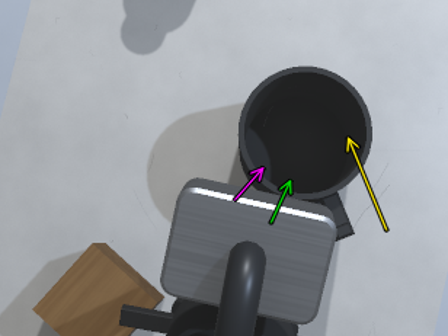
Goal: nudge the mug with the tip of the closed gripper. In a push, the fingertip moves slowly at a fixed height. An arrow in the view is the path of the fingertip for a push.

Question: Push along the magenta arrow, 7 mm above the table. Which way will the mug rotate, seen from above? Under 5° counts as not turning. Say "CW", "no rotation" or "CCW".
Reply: CW
